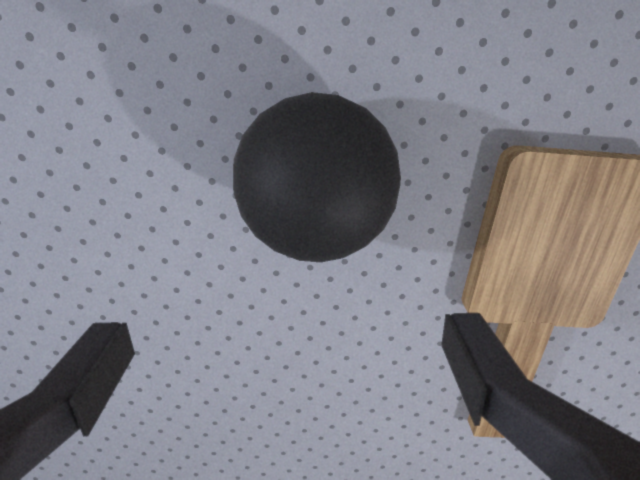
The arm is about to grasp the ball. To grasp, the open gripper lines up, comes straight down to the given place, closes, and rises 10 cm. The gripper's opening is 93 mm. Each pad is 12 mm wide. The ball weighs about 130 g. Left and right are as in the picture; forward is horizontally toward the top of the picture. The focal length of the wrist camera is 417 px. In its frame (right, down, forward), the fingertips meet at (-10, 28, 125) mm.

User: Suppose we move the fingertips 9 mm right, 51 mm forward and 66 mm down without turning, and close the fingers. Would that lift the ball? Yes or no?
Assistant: No

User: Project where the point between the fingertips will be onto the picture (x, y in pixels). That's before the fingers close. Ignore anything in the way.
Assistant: (317, 118)

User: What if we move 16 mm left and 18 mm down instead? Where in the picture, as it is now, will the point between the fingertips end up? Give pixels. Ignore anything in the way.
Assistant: (241, 300)
